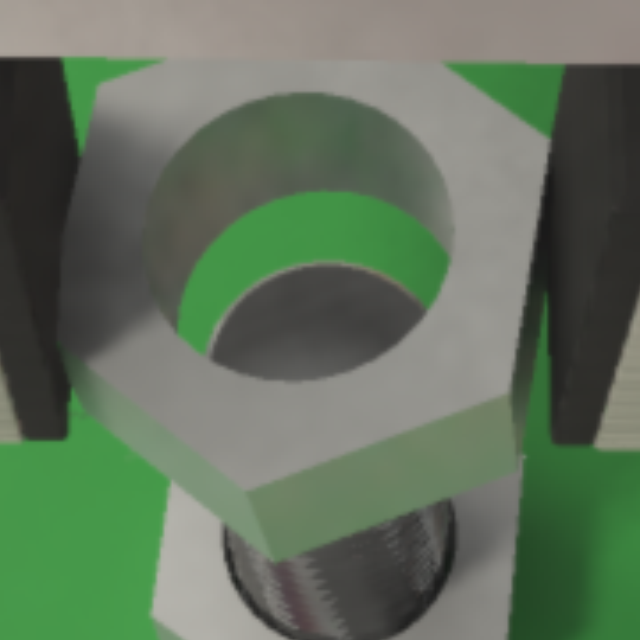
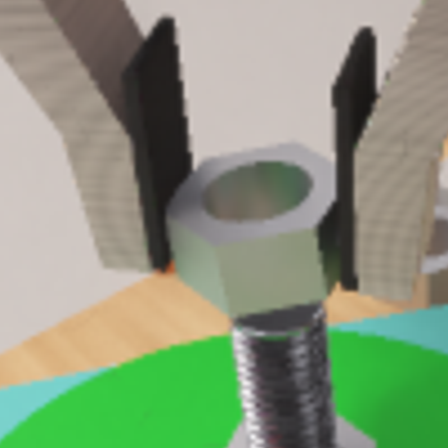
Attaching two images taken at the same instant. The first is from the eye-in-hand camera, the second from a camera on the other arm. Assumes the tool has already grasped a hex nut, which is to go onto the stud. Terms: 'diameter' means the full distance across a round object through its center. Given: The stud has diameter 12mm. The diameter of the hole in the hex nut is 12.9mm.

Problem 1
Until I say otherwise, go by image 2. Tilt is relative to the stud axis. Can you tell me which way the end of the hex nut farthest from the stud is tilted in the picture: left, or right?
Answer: Left
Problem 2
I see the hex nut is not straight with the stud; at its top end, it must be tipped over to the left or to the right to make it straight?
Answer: It must be tipped to the right.
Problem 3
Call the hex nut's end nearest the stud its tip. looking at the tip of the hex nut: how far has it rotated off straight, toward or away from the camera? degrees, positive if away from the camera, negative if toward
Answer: -2°
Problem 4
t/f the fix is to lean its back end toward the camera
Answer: true
